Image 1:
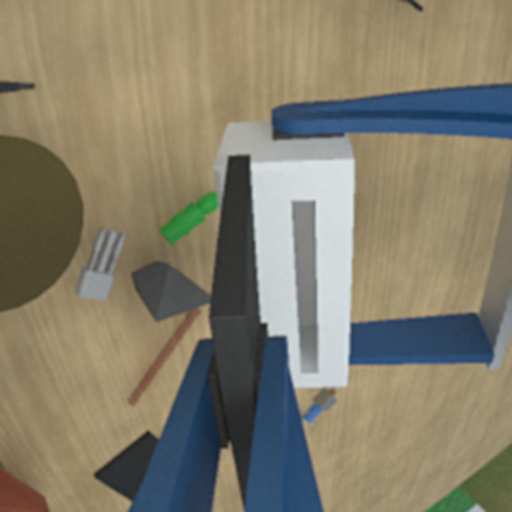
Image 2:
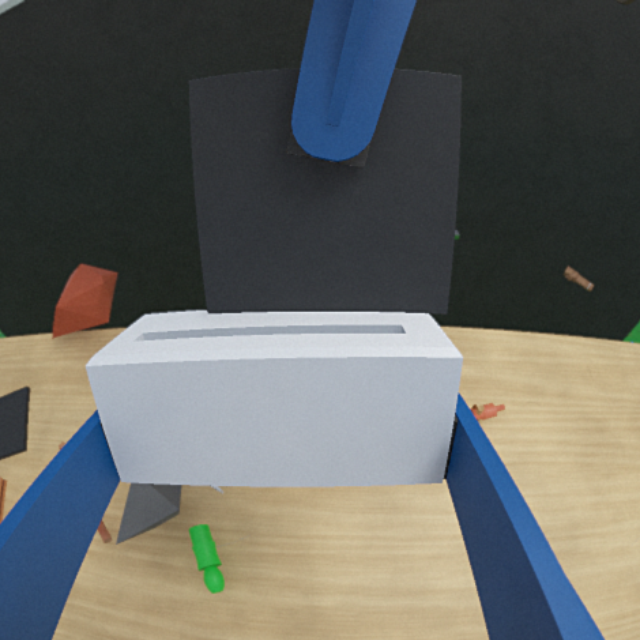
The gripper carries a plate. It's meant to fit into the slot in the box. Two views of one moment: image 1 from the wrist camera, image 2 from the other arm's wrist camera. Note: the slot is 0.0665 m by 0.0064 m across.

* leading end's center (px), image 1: [247, 261]
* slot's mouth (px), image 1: [306, 298]
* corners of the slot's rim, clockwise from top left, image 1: [291, 200], [315, 200], [318, 373], [300, 373]
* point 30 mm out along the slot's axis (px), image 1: [309, 369]
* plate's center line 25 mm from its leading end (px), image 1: [245, 317]
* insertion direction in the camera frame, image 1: [-0.02, -0.71, 0.71]
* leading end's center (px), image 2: [326, 308]
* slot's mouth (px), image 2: [264, 330]
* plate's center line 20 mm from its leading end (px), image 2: [325, 236]
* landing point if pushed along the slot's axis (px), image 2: [326, 310]
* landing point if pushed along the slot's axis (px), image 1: [247, 260]
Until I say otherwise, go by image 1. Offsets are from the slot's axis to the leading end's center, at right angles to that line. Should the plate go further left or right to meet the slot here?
right
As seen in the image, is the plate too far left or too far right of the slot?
Too far left
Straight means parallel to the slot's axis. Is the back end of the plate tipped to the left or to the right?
right
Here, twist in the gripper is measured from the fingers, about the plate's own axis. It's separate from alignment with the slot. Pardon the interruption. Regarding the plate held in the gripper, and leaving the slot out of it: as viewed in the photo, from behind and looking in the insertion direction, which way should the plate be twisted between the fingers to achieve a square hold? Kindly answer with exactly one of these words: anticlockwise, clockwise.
anticlockwise
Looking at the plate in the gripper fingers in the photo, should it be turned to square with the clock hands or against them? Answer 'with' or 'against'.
against
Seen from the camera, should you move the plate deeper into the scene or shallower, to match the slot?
Deeper
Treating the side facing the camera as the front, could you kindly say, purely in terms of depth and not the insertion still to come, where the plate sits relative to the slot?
In front of it
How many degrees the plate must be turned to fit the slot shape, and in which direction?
1.9° counterclockwise
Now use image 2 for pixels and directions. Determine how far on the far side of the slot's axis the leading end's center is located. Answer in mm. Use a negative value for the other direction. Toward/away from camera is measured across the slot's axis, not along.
15.5
